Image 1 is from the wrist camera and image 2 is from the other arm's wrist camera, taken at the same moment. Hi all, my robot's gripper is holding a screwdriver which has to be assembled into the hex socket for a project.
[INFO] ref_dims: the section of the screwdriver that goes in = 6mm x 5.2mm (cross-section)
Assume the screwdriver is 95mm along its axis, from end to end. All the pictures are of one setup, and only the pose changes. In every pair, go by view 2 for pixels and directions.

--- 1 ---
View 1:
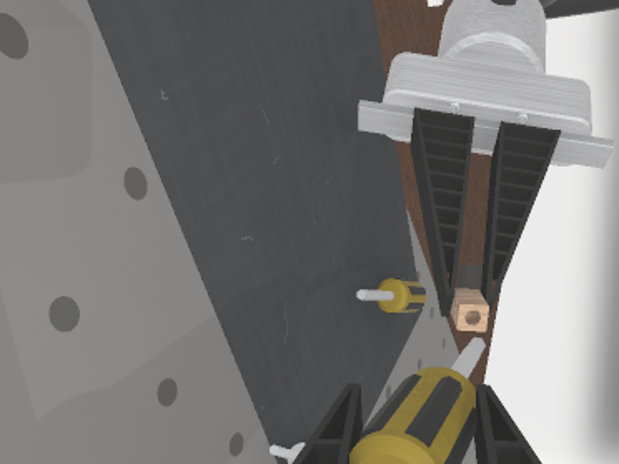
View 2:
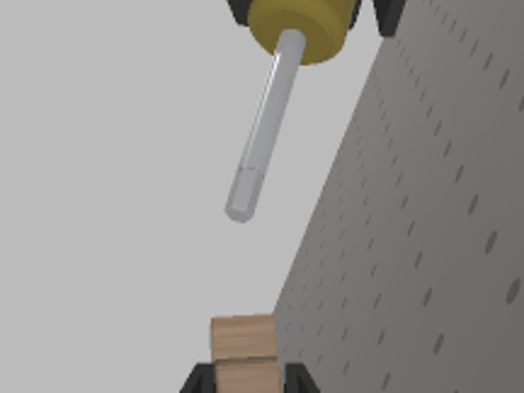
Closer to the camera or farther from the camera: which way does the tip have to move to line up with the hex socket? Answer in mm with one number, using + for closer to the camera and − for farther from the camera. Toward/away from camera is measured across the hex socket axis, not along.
+2
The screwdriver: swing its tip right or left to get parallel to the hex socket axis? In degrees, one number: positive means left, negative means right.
-20

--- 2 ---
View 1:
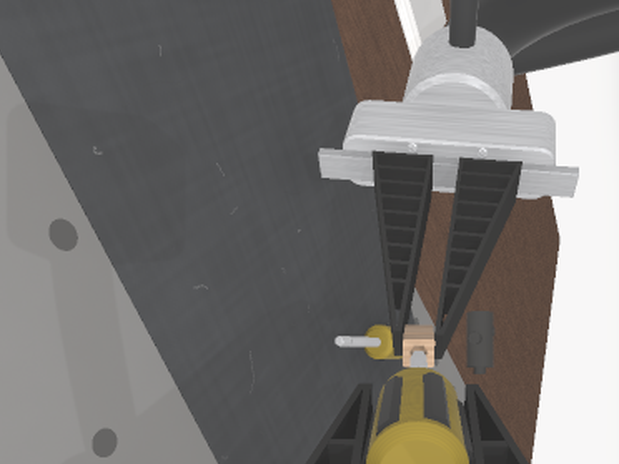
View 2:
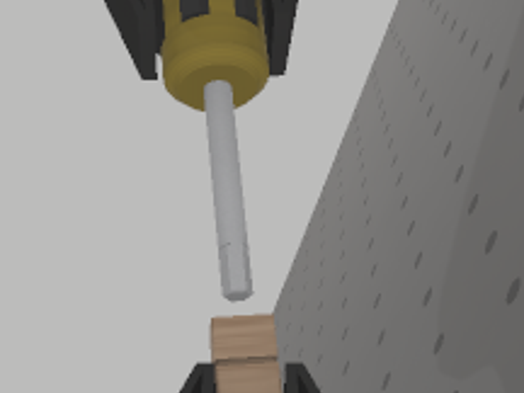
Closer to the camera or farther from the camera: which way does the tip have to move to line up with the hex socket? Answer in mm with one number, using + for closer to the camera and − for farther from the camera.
0
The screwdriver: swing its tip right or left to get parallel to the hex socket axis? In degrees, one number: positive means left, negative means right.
0
